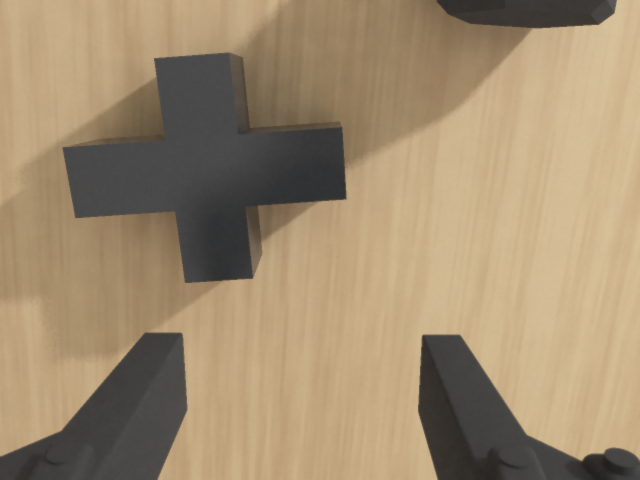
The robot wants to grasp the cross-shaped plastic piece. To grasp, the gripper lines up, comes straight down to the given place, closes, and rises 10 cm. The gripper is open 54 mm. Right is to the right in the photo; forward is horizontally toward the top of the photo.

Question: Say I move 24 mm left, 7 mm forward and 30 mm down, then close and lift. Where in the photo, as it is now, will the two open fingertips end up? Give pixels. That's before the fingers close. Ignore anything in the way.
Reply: [122, 298] and [316, 299]

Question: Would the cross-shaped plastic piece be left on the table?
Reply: Yes.

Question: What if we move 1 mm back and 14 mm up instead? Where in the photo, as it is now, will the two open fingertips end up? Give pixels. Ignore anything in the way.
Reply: [169, 409] and [430, 411]

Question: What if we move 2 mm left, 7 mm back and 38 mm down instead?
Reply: [211, 334] and [393, 335]
